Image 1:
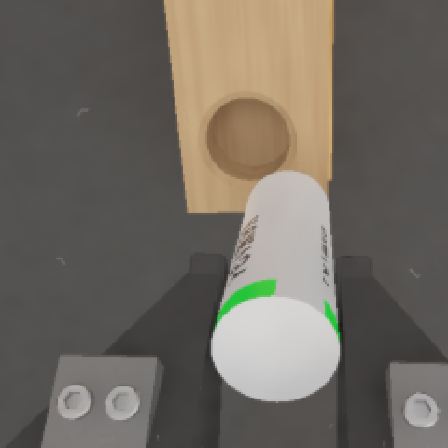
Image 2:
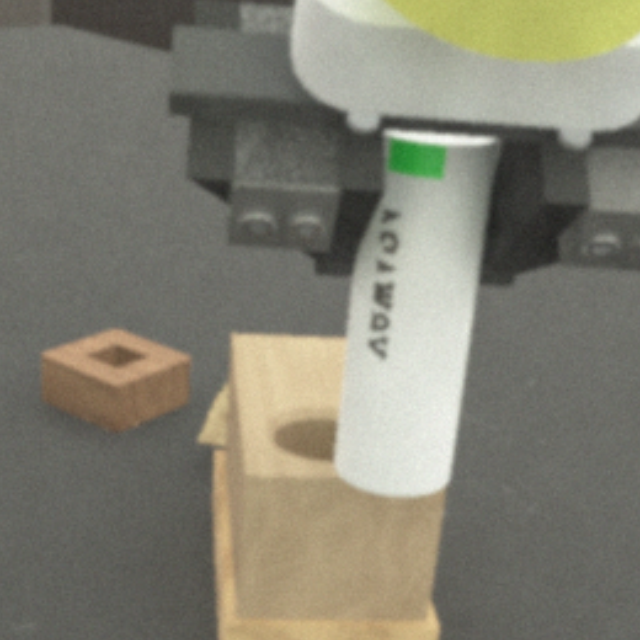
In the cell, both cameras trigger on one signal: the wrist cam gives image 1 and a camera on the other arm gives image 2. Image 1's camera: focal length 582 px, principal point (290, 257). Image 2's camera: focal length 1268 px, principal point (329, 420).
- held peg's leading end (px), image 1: (288, 209)
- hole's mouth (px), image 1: (247, 142)
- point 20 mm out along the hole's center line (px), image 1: (239, 164)
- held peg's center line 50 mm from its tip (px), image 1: (280, 296)
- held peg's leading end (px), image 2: (392, 468)
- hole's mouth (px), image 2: (328, 433)
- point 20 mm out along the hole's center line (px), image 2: (336, 349)
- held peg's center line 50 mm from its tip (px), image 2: (420, 235)
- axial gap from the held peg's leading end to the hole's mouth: 1.9 mm
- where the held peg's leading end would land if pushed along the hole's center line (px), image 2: (391, 476)
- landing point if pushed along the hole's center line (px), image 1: (288, 207)
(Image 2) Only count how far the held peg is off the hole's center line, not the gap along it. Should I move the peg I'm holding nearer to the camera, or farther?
I should move it farther.
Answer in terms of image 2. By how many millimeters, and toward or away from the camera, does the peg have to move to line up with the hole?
17.6 mm away from the camera.
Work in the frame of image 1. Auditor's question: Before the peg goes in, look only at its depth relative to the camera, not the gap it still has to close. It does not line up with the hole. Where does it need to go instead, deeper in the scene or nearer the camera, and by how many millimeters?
Nearer the camera, 16.8 mm
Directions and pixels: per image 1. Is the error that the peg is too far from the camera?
Yes
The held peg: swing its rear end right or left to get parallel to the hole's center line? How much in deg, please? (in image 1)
0.0°
